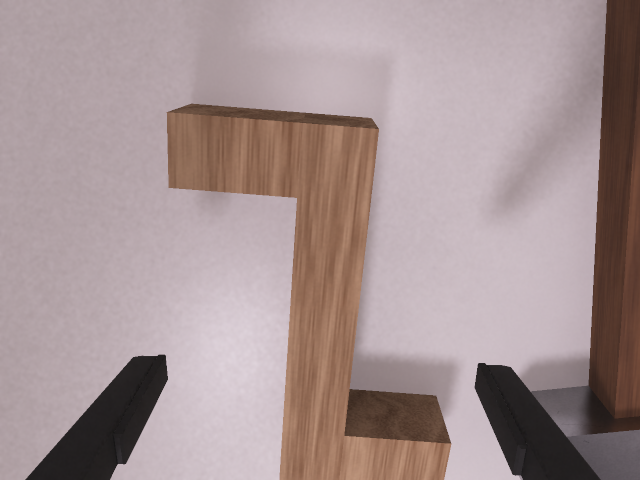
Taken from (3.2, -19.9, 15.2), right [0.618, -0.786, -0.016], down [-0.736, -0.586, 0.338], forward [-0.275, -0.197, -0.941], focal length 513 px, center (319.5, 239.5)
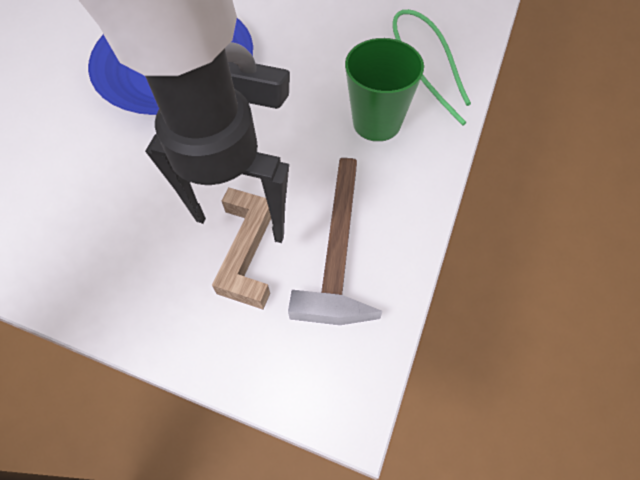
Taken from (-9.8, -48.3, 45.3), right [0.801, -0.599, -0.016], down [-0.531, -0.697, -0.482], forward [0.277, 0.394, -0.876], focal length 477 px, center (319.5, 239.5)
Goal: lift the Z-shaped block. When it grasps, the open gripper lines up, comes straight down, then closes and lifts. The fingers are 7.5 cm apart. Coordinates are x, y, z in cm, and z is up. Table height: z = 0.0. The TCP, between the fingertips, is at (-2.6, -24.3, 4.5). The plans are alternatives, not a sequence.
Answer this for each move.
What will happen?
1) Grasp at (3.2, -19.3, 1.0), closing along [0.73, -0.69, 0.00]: The fingers miss it, and close on air.
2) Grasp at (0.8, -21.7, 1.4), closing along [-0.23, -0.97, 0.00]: It slips out as the fingers close.
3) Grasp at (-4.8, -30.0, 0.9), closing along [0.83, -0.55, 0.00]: A finger hits the hammer on the way in.
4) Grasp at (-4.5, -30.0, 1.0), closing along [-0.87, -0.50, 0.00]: It's held firmly, and lifts cleanly.
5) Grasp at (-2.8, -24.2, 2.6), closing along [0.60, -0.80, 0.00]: The fingers miss it, and close on air.
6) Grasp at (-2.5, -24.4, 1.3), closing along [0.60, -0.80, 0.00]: It's held firmly, and lifts cleanly.
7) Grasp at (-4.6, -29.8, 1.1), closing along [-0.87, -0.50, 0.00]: It's held firmly, and lifts cleanly.
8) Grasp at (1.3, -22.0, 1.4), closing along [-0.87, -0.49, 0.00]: A finger hits the Z-shaped block on the way in.
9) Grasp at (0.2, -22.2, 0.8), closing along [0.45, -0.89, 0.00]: A finger hits the Z-shaped block on the way in.
